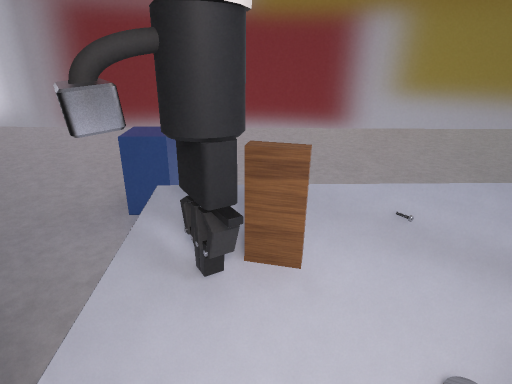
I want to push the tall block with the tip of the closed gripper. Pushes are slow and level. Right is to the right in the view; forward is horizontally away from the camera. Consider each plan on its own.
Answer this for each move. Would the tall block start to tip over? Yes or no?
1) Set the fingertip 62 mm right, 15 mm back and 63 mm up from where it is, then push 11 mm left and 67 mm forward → Yes
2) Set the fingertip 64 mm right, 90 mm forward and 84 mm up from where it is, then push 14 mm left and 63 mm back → Yes
